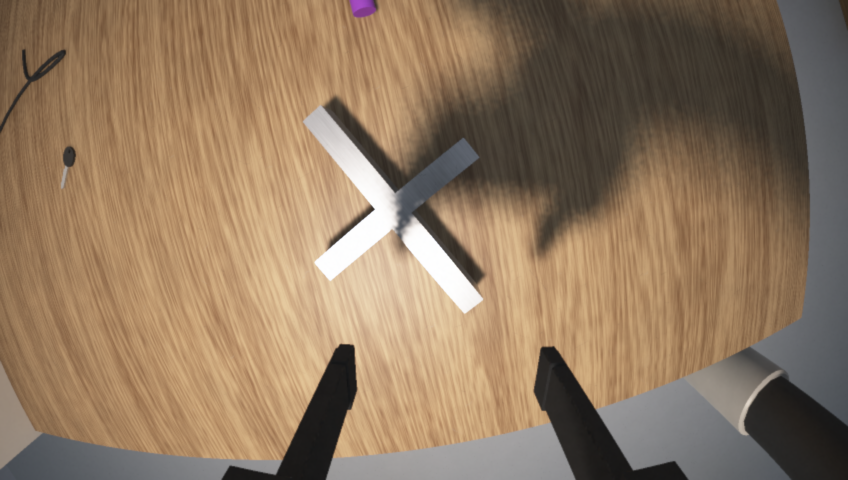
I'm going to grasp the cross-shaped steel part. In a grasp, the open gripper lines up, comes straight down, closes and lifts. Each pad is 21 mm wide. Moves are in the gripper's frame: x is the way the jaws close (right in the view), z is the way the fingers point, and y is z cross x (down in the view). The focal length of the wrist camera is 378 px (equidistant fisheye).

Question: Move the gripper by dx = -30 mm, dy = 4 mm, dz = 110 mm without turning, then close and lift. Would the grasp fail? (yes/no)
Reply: yes

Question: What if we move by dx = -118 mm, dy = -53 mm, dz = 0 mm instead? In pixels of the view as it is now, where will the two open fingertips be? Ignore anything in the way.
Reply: (126, 241) and (260, 246)

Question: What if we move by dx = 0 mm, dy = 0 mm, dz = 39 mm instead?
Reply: (369, 331) and (518, 333)

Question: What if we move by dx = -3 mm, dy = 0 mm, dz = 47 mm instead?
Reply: (365, 324) and (509, 326)

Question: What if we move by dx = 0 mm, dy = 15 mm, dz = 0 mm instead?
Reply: (358, 396) and (531, 398)

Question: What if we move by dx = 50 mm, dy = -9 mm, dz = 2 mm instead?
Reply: (472, 351) and (635, 344)

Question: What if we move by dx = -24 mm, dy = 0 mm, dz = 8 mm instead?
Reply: (307, 355) and (480, 362)

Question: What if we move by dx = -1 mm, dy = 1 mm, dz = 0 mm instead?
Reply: (353, 369) and (533, 371)

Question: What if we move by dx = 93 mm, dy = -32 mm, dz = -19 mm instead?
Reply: (595, 320) and (737, 309)
